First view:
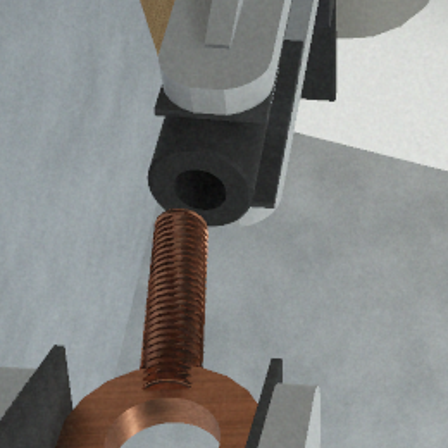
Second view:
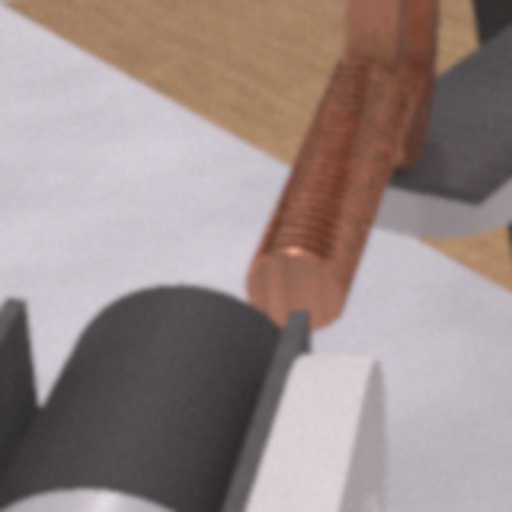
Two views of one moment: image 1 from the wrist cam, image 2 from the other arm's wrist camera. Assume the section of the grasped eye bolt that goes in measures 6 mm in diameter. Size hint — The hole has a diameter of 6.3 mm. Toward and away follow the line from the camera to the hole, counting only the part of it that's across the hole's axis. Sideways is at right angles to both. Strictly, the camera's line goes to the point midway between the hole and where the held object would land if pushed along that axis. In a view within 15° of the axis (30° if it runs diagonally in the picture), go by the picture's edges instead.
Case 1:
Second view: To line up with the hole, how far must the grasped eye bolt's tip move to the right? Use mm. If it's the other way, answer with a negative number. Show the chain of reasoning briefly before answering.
Tip at (294, 294), hole at (192, 386)
Gap along the axis ≈ 10.5 mm
Pushed straight in, it lands at (263, 387)
Its miss has a component of 66.0 px to the right
Scale that way ≈ 19.55 px/mm
Offset = 66.0 / 19.55 = 3.4 mm
So: -3.4

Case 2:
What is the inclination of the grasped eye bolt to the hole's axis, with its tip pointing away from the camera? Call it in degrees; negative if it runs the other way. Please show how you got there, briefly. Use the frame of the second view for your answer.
Tip at (294, 294)
30 mm back along its center line: (389, 47)
If it were straight, that would be at (360, 100)
The difference has a component of 61.2 px nearer to the camera
At about 13.1 px/mm, that's 61.2 / 13.1 = 4.7 mm
Its back end leans asin(4.7 / 30) = 9° that way, so its tip points further from the camera
So: +9

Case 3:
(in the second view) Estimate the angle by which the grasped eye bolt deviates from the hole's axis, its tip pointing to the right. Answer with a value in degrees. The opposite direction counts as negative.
-1
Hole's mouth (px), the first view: (200, 190)
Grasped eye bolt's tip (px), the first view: (181, 228)
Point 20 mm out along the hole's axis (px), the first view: (169, 313)
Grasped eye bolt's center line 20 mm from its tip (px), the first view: (172, 358)
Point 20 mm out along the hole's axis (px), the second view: (259, 222)
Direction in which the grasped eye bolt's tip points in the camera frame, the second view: [-0.05, 0.60, -0.79]
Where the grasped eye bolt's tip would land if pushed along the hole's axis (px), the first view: (197, 166)

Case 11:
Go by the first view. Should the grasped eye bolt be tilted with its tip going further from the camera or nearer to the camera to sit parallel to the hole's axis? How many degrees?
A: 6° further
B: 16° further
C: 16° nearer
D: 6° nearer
D

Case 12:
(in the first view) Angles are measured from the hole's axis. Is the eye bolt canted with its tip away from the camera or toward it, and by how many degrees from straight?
Tip away from the camera, 6°

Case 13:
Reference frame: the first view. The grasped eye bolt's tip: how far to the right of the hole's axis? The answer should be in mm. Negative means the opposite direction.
-1.0

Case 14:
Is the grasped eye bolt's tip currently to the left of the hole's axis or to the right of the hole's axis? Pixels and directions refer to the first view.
Left
